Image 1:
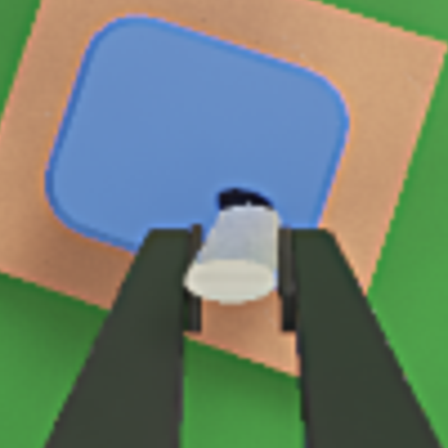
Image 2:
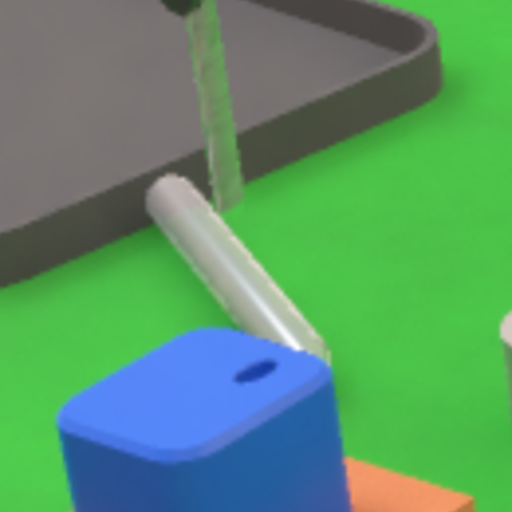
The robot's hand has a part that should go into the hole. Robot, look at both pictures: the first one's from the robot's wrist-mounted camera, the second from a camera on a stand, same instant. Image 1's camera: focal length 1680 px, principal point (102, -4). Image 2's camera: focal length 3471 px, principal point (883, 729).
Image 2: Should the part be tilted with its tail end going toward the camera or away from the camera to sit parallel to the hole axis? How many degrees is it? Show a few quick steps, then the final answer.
If it were straight, the part would be seen about 66° from end-on
It's seen about 64° from end-on
Its tail end leans 66 - 64 = 2° toward the camera, so its tip points away from the camera
Answer: 2° away
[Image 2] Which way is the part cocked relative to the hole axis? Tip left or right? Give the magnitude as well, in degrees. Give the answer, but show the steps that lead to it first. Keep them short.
Tip at (229, 201)
30 mm back along its center line: (204, 32)
If it were straight, that would be at (202, 30)
The difference has a component of 1.6 px right
At about 6.32 px/mm, that's 1.6 / 6.32 = 0.3 mm
Its tail end leans asin(0.3 / 30) = 1° that way, so its tip points left
Answer: 1° left
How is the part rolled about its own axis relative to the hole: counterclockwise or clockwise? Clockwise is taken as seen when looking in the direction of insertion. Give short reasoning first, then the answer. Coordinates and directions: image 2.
Across its tip, its midline runs from (219, 200) to (240, 202)
Matched to the hole, that would run from (221, 199) to (238, 204)
So it's rolled about 19° counterclockwise
Answer: Counterclockwise
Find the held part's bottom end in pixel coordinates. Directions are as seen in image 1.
(248, 219)
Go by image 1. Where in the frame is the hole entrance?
(245, 207)
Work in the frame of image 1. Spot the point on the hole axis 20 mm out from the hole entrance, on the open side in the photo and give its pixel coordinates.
(246, 214)
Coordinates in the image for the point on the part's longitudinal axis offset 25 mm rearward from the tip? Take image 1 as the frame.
(243, 235)
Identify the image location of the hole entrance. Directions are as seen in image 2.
(255, 370)
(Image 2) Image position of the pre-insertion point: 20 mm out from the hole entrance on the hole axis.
(238, 264)
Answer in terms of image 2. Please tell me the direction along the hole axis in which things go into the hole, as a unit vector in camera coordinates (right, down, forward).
[0.04, 0.83, 0.55]
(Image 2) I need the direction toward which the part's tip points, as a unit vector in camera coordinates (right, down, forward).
[0.03, 0.81, 0.58]
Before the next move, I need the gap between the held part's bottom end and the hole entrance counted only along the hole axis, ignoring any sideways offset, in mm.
31.3
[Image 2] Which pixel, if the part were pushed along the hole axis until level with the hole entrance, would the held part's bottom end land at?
(257, 370)
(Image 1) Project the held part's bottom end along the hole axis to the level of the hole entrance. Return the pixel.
(247, 208)
